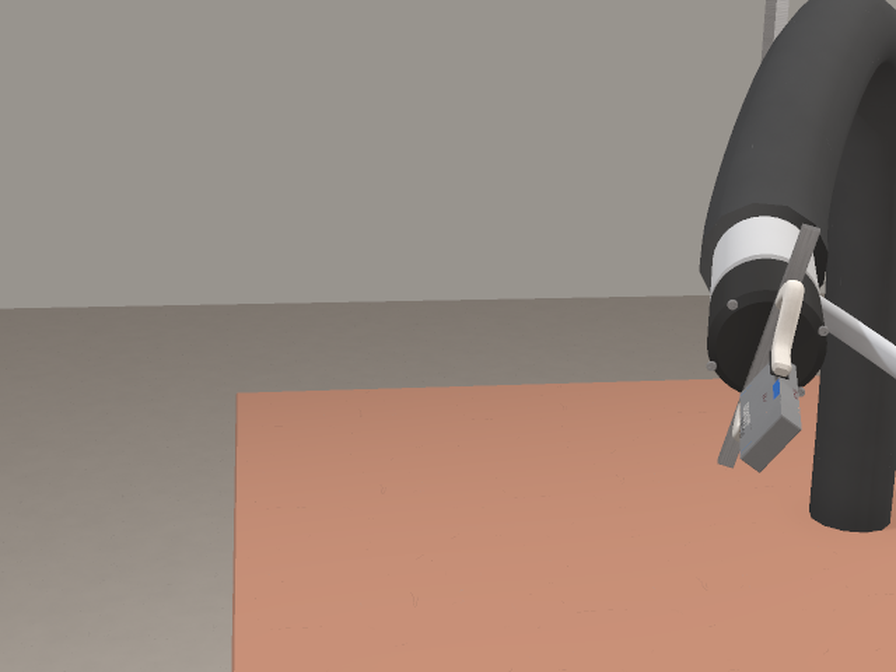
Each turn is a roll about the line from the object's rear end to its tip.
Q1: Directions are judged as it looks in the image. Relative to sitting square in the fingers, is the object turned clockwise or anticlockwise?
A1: clockwise
